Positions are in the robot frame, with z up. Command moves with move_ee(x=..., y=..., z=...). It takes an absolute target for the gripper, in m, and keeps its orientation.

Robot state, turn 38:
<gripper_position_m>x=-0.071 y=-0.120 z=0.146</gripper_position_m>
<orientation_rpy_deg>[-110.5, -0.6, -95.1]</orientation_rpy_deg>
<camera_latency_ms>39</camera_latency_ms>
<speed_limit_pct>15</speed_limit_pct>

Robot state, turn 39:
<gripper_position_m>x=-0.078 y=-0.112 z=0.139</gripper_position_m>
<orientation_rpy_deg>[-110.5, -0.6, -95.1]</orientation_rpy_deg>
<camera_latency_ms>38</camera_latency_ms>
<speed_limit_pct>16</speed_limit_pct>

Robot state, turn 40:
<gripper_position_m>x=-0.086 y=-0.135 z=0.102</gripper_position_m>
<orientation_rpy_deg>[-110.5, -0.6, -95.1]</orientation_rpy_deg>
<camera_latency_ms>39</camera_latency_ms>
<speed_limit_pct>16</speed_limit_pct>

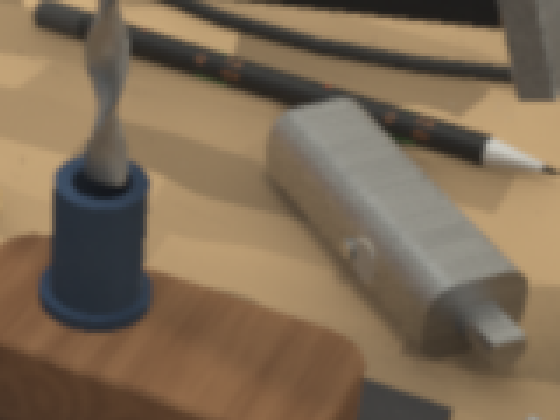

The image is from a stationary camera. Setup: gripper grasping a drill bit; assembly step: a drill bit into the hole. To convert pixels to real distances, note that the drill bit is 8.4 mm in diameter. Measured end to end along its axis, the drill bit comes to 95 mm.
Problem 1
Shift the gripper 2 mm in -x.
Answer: move_ee(x=-0.088, y=-0.135, z=0.102)

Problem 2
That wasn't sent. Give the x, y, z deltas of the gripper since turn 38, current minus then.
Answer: x=-0.015 y=-0.015 z=-0.044

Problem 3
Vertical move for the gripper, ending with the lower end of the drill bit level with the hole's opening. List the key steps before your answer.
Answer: Now at x=-0.086 y=-0.135 z=0.102
Move by x=0.000 y=0.000 z=-0.001
x: -0.086 + 0.000 = -0.086
y: -0.135 + 0.000 = -0.135
z: 0.102 - 0.001 = 0.101
So: move_ee(x=-0.086, y=-0.135, z=0.101)
